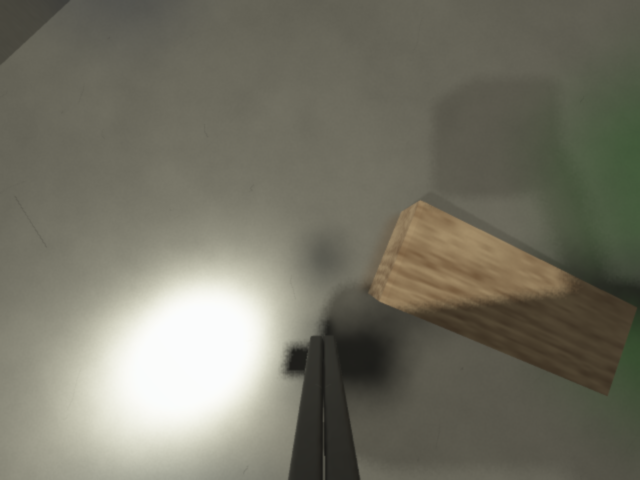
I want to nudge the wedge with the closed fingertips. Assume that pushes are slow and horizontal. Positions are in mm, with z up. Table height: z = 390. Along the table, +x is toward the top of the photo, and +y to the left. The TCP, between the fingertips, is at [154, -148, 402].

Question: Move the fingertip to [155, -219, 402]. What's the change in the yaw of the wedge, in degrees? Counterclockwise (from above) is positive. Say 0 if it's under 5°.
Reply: 9

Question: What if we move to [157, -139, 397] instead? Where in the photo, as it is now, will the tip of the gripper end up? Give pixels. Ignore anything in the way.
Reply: [300, 333]
